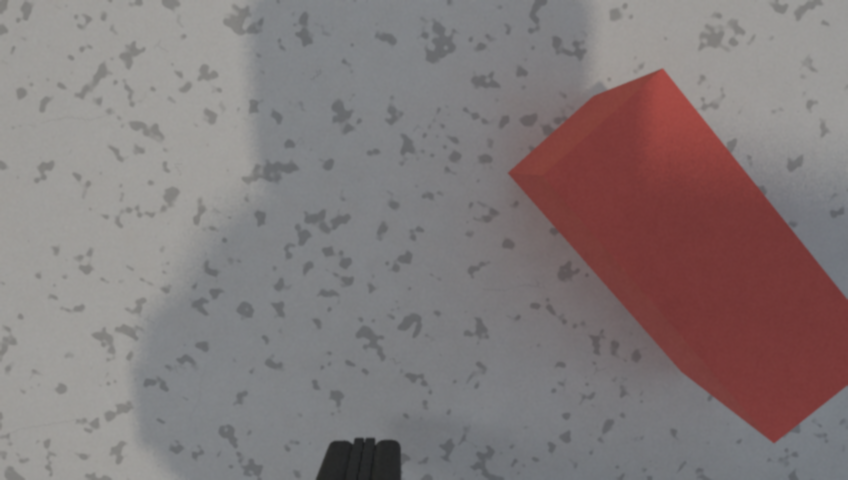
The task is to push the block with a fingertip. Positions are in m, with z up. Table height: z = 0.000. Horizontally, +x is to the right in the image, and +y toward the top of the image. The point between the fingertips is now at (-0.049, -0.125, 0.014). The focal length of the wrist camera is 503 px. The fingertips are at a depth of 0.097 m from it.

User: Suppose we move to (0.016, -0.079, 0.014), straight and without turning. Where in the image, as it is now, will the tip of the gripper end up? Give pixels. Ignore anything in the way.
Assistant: (724, 222)

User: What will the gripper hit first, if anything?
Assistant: The block
